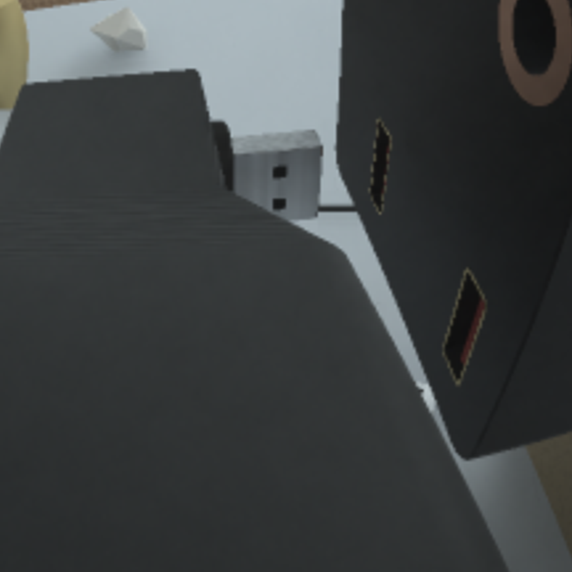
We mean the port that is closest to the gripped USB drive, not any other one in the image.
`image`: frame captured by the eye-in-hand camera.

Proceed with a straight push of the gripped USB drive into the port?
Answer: Yes. It's lined up and straight, so push it straight in.
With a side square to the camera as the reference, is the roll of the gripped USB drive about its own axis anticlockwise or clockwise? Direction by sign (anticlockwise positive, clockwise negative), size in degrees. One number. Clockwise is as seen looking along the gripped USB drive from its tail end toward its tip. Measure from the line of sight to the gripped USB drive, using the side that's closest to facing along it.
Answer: -36
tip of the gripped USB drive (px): (317, 174)
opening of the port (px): (380, 167)
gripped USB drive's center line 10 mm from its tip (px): (245, 181)
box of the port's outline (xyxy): [370, 118, 390, 214]
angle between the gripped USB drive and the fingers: 90°
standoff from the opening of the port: 9.2 mm
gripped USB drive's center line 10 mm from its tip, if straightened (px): (245, 181)
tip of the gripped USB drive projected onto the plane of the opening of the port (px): (380, 167)
